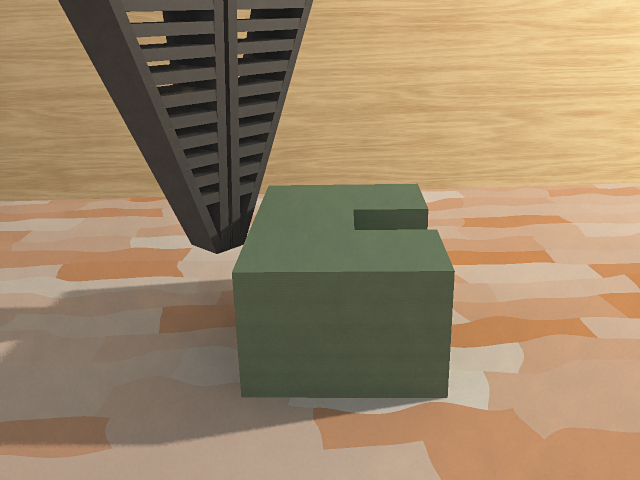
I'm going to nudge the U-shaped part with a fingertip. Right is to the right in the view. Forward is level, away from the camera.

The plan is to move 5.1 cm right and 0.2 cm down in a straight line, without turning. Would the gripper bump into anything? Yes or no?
Yes
